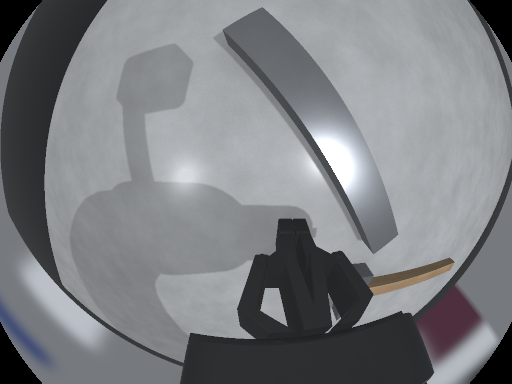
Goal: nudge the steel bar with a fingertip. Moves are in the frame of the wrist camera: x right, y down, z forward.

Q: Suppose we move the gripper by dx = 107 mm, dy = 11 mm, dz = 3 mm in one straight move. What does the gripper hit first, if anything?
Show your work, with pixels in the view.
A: Path of the gripper's tip: (290, 232) to (392, 234)
Height above the table: 5 mm to 5 mm
After 45 mm, a finger hits the steel bar at (356, 222).
Answer: The steel bar
